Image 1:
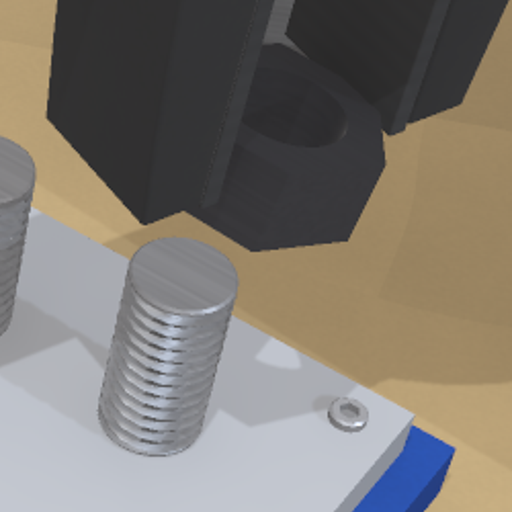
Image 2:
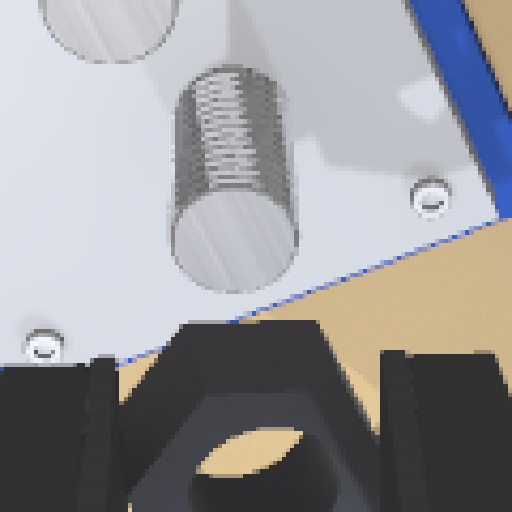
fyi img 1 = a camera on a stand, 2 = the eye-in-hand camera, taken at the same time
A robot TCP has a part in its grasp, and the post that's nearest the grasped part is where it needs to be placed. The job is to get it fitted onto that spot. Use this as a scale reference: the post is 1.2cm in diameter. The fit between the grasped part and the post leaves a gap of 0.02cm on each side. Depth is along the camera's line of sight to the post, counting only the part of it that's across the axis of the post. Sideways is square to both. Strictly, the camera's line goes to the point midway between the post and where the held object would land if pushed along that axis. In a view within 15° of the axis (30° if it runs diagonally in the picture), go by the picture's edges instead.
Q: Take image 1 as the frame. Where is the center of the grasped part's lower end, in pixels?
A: (248, 185)

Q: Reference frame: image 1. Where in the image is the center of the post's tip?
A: (183, 273)

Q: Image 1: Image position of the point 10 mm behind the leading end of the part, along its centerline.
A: (284, 108)

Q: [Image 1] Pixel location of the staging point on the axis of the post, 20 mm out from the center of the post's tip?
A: (216, 137)

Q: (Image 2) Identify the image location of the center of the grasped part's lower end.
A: (237, 416)

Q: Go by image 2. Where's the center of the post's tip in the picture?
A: (234, 241)

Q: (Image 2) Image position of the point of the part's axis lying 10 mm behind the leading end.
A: (263, 490)

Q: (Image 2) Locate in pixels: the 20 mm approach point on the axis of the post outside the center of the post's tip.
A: (236, 370)

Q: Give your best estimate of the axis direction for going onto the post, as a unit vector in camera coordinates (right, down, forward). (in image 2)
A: [-0.01, -0.51, 0.86]

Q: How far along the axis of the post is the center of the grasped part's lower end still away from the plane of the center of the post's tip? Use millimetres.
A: 18.3 mm

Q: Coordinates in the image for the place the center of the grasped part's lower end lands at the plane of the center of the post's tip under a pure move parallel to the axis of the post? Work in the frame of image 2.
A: (235, 296)

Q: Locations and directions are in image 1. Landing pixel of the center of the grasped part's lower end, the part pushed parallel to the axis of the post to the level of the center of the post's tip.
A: (217, 309)

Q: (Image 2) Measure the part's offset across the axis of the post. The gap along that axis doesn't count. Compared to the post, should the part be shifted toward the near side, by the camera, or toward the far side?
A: Toward the near side, 5.8 mm.

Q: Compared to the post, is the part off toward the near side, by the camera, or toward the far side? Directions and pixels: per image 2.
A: Toward the far side, 5.8 mm.

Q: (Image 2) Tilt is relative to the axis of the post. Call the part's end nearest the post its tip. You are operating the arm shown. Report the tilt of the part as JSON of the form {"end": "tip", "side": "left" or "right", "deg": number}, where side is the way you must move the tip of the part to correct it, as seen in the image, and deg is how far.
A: {"end": "tip", "side": "right", "deg": 11.4}

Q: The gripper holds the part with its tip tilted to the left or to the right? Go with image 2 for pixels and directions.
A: The tip is tilted to the left.

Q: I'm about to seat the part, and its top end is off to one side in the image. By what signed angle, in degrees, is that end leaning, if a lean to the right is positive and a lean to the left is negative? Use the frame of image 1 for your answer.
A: 8.2°
